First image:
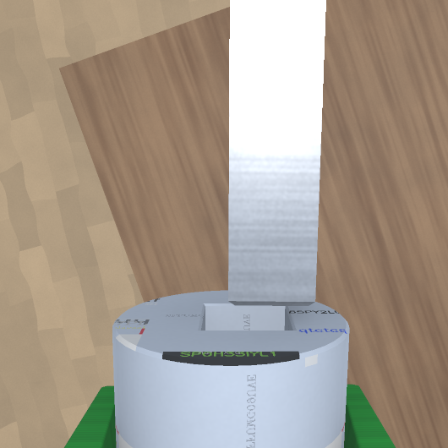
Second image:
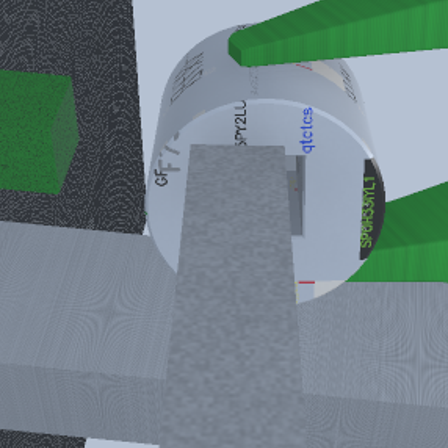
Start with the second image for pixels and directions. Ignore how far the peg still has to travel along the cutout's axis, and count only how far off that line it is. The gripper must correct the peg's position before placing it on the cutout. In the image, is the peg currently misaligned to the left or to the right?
To the left
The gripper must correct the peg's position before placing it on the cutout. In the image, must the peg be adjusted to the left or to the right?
To the right
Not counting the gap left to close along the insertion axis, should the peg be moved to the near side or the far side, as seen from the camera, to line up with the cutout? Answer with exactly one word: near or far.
far
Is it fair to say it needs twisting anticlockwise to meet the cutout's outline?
Yes
